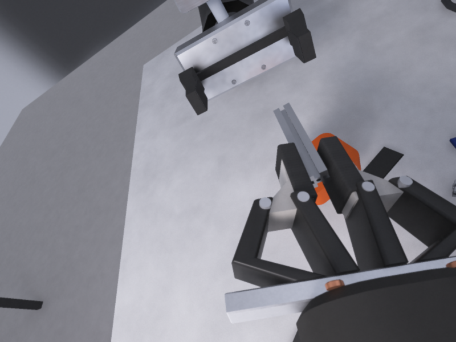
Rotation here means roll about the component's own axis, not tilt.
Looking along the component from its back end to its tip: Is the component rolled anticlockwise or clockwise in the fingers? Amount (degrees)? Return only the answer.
24° anticlockwise

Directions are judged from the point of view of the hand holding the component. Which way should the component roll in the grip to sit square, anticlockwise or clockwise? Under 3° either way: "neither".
Clockwise

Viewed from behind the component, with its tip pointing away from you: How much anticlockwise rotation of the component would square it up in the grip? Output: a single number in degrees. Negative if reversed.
-24

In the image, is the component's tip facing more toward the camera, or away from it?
Away
